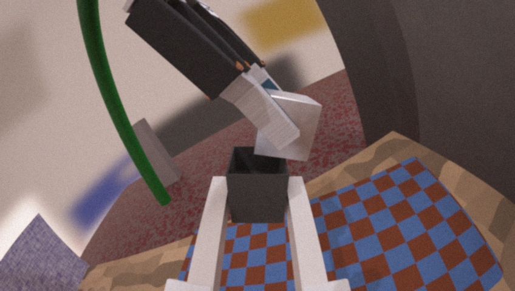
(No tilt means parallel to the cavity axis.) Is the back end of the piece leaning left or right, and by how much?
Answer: Right, 9°

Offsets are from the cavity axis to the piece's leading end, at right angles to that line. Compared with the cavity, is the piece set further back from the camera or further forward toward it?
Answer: Further back

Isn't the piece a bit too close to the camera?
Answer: No

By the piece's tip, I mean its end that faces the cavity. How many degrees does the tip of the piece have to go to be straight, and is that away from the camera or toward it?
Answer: 4°, away from the camera

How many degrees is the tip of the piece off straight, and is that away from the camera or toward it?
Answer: 4°, toward the camera

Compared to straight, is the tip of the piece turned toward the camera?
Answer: Yes

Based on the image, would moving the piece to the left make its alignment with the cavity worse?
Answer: No

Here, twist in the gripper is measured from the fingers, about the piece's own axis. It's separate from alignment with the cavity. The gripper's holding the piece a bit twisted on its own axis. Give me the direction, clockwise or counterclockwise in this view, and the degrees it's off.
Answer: Counterclockwise, 9°
